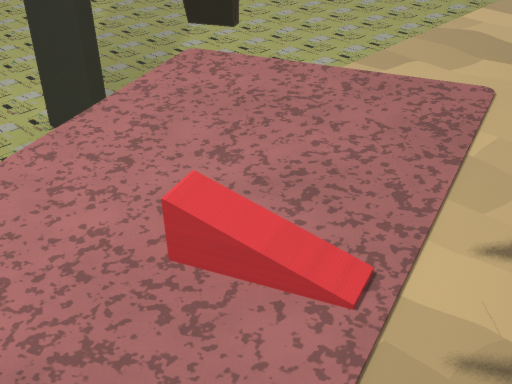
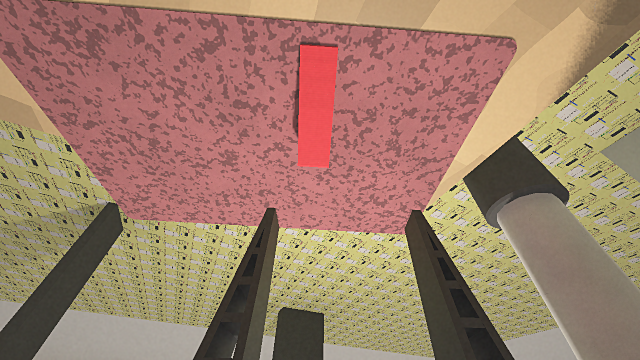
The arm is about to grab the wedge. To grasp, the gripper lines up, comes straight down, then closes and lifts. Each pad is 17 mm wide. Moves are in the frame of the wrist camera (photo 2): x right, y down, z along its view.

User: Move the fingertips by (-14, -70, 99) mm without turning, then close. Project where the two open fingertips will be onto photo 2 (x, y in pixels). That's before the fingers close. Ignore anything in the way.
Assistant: (280, 126) and (353, 126)

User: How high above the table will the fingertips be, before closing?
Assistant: 20 mm

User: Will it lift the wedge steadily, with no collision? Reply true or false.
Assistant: true
